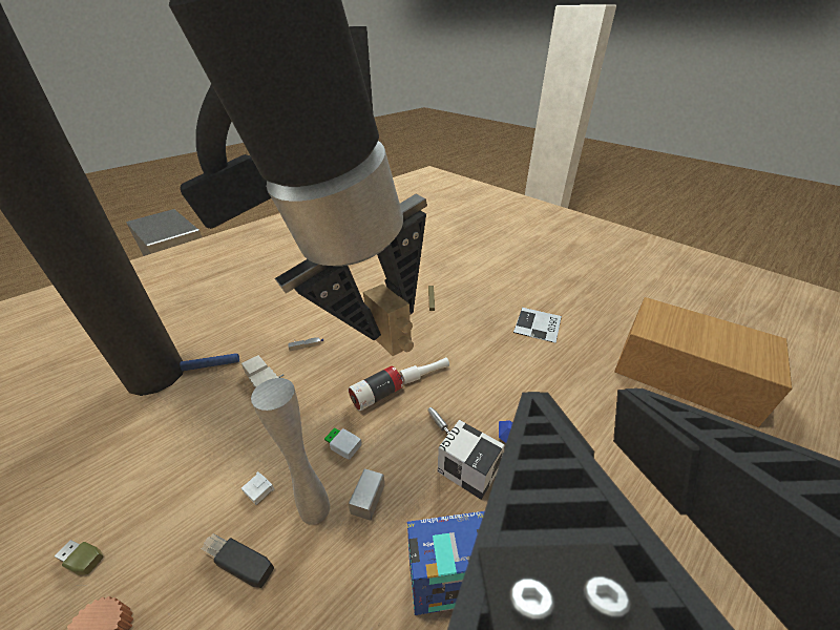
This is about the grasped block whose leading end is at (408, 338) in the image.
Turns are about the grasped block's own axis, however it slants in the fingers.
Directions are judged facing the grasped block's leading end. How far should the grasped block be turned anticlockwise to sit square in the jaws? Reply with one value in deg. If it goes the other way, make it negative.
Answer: 14.3
